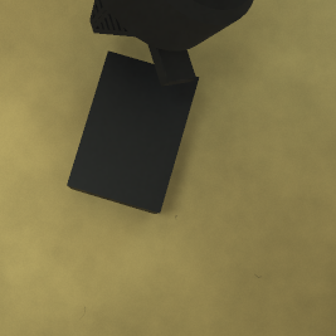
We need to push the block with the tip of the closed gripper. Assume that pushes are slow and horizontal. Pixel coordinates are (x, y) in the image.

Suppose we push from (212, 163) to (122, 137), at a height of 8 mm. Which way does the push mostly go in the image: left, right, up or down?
left

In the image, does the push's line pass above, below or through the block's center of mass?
Through it

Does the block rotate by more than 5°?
No.
